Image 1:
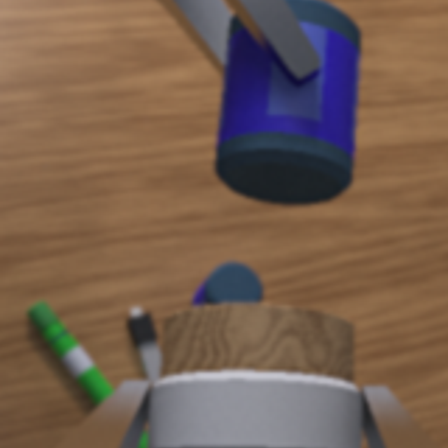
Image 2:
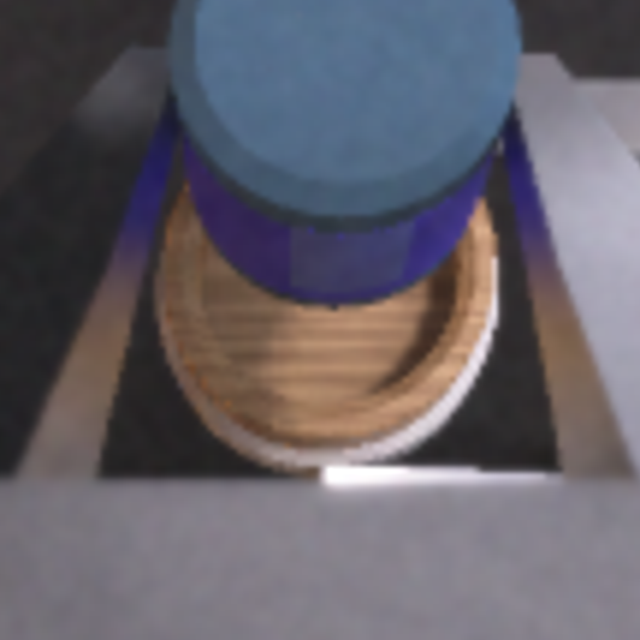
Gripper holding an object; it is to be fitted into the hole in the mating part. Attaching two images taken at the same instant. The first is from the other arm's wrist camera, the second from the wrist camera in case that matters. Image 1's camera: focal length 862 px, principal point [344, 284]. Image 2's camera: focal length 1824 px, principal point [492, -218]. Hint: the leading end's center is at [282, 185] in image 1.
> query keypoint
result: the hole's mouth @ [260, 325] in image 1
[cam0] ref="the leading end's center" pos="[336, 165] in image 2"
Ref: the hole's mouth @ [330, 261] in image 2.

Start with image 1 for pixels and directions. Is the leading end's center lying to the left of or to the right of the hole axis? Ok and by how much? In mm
Right, 3.5 mm

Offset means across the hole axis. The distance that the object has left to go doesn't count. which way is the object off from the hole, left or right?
right

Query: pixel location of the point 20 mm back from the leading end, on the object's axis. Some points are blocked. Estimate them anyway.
[290, 94]

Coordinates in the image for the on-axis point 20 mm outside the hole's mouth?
[263, 226]

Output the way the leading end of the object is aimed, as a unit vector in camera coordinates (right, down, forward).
[-0.06, 0.97, -0.24]

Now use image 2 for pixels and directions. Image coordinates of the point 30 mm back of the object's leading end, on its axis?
[345, 58]

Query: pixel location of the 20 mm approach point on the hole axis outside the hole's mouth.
[331, 222]

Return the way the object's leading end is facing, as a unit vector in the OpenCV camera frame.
[-0.10, 0.47, 0.88]

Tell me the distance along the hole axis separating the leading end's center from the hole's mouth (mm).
28.7 mm

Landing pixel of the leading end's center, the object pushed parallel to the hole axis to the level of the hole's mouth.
[333, 229]

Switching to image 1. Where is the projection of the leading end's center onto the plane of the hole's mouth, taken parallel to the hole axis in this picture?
[278, 325]
